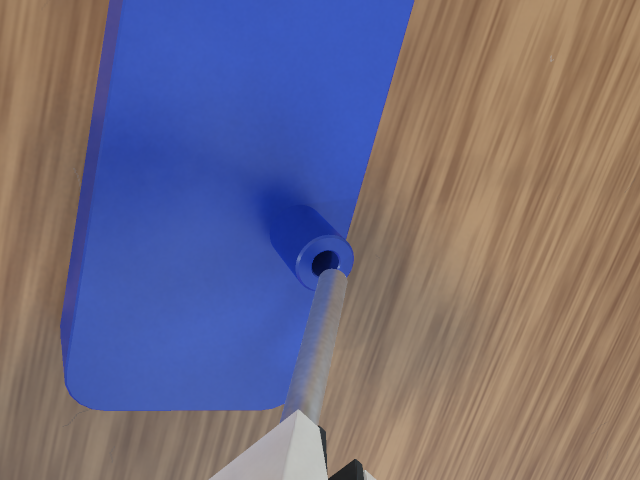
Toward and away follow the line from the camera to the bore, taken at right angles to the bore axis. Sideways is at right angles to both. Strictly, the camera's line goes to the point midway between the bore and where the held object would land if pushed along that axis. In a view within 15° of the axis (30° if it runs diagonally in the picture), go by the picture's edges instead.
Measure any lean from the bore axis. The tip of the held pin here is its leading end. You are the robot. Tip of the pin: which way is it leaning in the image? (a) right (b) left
a
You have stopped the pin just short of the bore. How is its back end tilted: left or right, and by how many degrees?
Left, 26°
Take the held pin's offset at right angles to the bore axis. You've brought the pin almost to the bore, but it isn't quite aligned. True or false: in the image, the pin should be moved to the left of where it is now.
False
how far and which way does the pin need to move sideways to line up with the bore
1 mm right
